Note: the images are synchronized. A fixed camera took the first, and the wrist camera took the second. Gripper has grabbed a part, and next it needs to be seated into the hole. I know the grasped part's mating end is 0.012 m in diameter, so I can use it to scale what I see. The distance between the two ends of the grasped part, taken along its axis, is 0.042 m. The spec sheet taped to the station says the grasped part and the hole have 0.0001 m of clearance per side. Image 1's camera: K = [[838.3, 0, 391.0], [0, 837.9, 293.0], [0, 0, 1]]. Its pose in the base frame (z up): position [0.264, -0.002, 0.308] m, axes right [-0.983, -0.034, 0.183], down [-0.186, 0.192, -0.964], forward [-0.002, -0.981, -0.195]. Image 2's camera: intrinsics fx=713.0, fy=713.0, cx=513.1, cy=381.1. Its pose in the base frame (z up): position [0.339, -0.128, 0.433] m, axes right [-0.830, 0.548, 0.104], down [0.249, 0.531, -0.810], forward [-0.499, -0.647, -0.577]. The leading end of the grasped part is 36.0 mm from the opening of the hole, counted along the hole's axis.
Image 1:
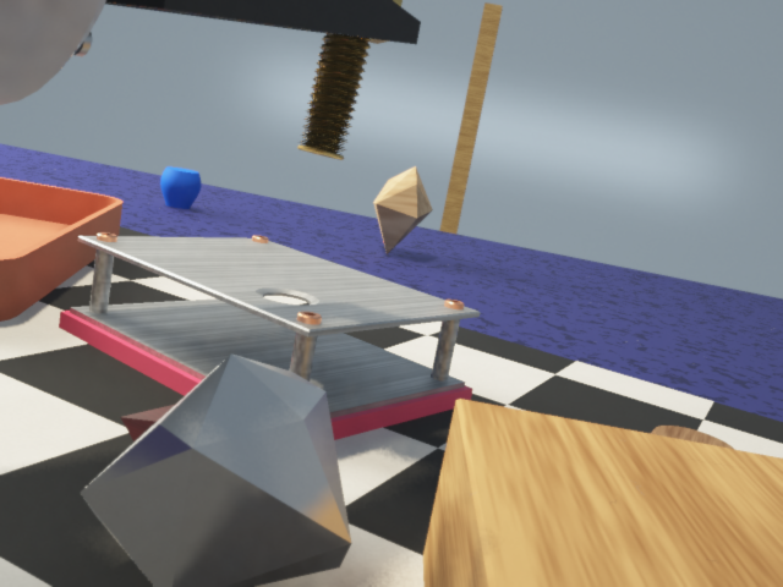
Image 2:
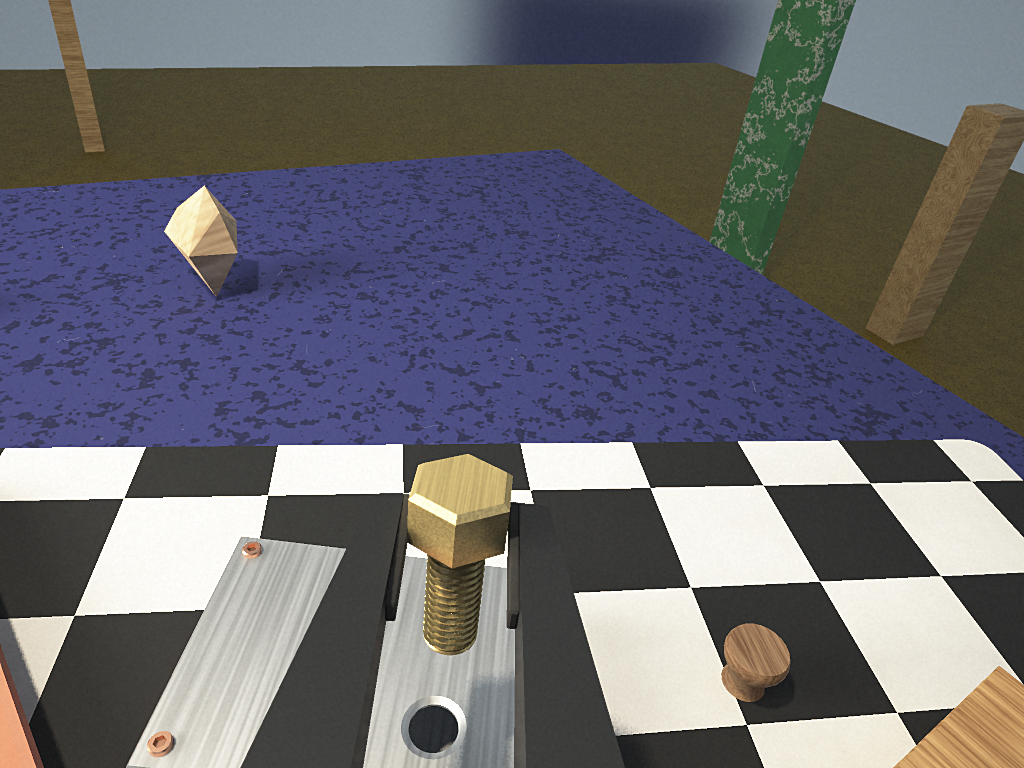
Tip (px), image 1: (320, 154)
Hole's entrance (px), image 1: (287, 296)
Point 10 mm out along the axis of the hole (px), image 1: (294, 257)
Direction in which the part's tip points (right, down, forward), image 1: [-0.24, 0.96, 0.11]
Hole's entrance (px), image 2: (433, 726)
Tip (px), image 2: (450, 634)
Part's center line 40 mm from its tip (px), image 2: (462, 489)
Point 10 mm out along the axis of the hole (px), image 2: (435, 704)
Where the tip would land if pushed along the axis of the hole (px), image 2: (442, 722)
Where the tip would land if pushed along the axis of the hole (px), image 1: (296, 298)
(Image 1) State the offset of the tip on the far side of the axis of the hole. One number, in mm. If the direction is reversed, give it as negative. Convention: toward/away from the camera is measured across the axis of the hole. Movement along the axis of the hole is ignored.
-0.5
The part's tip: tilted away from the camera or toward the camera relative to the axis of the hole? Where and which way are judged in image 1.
Toward
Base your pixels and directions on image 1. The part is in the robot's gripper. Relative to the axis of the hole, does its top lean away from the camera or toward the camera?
Away
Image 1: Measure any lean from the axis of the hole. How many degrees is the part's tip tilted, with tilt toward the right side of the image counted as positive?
-3.7°
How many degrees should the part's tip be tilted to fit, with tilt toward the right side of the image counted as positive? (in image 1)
3.7°
